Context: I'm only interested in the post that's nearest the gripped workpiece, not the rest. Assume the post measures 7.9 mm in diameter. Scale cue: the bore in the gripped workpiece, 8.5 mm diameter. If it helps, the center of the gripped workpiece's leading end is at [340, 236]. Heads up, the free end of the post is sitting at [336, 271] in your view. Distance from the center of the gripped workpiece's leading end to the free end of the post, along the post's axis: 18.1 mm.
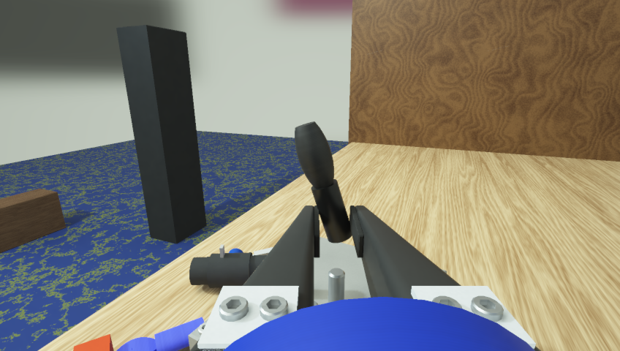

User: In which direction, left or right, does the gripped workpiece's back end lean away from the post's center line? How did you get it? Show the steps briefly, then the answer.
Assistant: Lower end at [340, 236]
50 mm back along its center line: [307, 133]
If it were straight, that would be at [343, 128]
The difference has a component of 35.7 px left
At about 2.38 px/mm, that's 35.7 / 2.38 = 15.0 mm
Its back end leans asin(15.0 / 50) = 17° that way, so its lower end points right
Answer: Left

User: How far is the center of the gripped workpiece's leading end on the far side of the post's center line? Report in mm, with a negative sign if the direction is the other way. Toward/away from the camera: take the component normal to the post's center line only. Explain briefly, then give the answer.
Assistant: Lower end at [340, 236], post at [336, 271]
Gap along the axis ≈ 18.1 mm
Pushed straight on, it lands at [339, 270]
Its miss has a component of 1.2 px away from the camera
Scale that way ≈ 1.23 px/mm
Offset = 1.2 / 1.23 = 1.0 mm
Answer: 1.0

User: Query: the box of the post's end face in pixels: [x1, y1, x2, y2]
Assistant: [330, 267, 343, 275]
